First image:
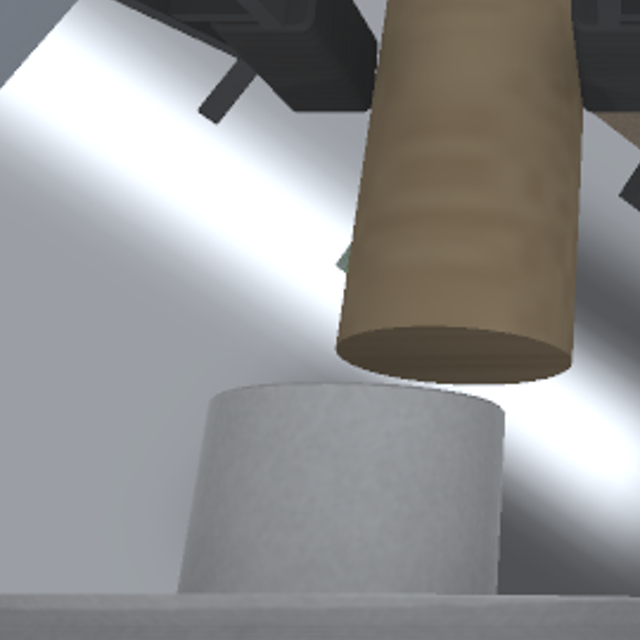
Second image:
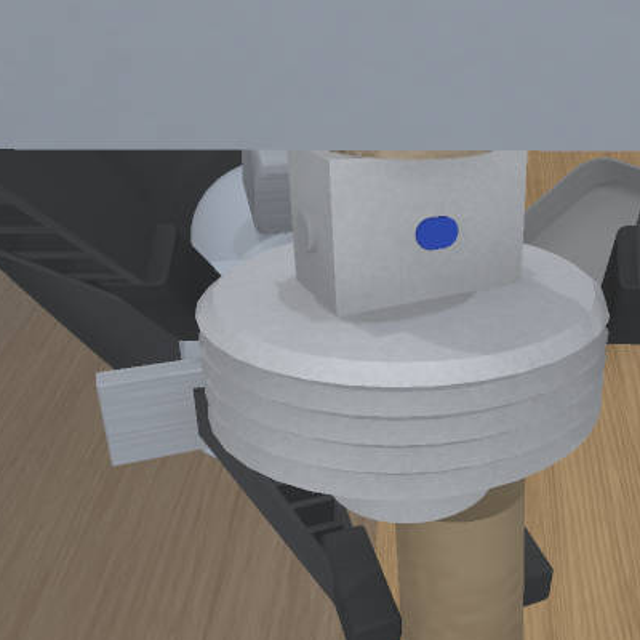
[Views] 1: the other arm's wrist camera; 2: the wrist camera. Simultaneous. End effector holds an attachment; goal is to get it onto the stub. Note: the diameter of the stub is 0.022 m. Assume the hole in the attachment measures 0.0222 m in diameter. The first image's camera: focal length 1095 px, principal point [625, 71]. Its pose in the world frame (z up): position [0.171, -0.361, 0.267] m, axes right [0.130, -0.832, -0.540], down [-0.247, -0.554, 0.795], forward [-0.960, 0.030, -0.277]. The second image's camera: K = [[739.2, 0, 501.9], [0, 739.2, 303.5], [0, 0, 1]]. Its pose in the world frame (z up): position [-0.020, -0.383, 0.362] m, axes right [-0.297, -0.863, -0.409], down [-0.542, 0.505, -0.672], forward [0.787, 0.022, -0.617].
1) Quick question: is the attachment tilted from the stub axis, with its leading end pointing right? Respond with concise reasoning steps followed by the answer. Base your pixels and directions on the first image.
Leading end at [360, 407]
10 mm back along its center line: [348, 524]
If it were straight, that would be at [345, 524]
The difference has a component of 3.2 px right
At about 11.6 px/mm, that's 3.2 / 11.6 = 0.3 mm
Its tail end leans asin(0.3 / 10) = 2° that way, so its leading end points left
Answer: no
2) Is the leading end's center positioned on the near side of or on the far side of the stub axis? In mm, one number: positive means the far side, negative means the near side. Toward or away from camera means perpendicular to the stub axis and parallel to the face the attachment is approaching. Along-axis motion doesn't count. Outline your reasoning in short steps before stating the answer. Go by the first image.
The first image: leading end at [360, 407], stub at [455, 358]
The second image: leading end at [411, 471], stub at [459, 482]
Let g be the gap along the axis, d the offset away from the first image's camera, and s the offset to the right in the first image
s ≈ -8.1 mm
In the first image it looks 4.9 mm out along the axis: 0.97 g + 0.24 d + 0.01 s = 4.9
In the second image it looks 2.0 mm out along the axis: 0.84 g - 0.54 d + 0.1 s = 2.0
Solving: g = 4.6 mm, d = 2.0 mm
Answer: 2.0
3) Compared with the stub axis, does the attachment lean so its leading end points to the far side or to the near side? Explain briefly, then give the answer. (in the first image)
Leading end at [360, 407]
10 mm back along its center line: [348, 524]
If it were straight, that would be at [345, 524]
The difference has a component of 0.5 px to the far side
At about 1.28 px/mm, that's 0.5 / 1.28 = 0.4 mm
Its tail end leans asin(0.4 / 10) = 2° that way, so its leading end points to the near side
Answer: near side
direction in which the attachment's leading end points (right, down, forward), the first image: [0.00, -0.90, 0.44]
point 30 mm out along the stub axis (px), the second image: [455, 314]
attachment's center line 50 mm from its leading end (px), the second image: [408, 159]
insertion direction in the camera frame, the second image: [0.00, 0.94, 0.34]
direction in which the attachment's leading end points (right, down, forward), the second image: [-0.04, 0.93, 0.37]
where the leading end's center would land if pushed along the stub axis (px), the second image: [412, 495]
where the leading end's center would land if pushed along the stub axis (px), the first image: [367, 357]
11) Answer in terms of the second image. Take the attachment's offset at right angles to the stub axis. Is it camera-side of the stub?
Yes.
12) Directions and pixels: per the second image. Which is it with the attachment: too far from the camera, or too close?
Too close to the camera, 3.2 mm.
